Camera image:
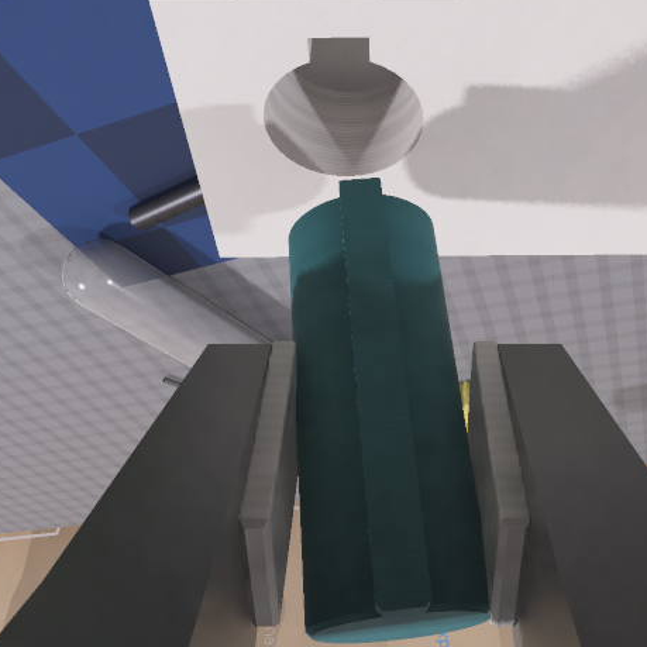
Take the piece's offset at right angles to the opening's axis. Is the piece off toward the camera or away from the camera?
away from the camera

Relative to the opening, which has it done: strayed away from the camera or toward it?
away

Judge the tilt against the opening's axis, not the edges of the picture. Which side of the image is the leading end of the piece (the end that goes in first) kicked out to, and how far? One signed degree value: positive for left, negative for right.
6°

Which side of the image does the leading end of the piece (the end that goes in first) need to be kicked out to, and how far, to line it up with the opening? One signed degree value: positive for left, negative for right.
-6°

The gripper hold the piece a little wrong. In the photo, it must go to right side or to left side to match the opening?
Left side

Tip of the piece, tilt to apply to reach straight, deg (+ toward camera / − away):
-6°

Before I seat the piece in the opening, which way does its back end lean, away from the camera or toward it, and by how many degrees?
Away from the camera, by 6 degrees.
